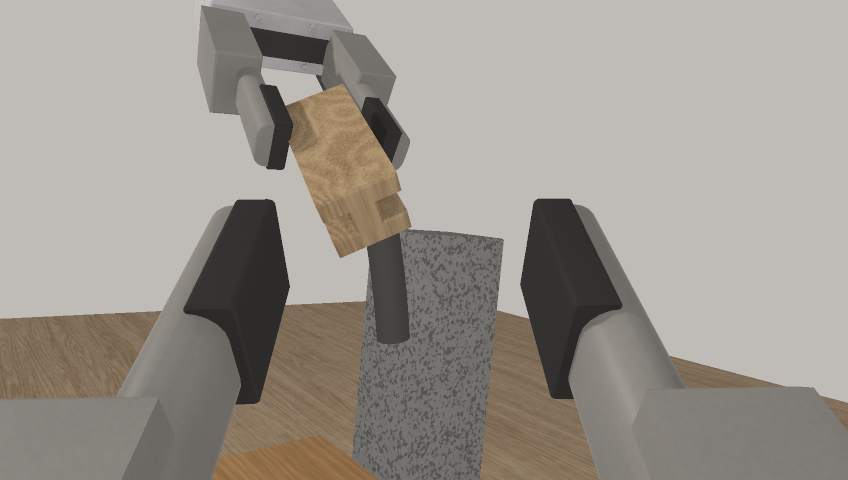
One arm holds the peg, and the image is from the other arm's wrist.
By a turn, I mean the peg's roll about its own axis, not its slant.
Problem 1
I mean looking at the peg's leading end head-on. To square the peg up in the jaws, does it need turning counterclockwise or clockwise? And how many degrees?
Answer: 31 degrees clockwise

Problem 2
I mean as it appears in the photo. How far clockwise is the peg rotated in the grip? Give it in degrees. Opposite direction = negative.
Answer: -31

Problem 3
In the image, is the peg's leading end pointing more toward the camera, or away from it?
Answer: toward

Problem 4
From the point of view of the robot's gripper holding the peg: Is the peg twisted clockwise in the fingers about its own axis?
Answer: yes
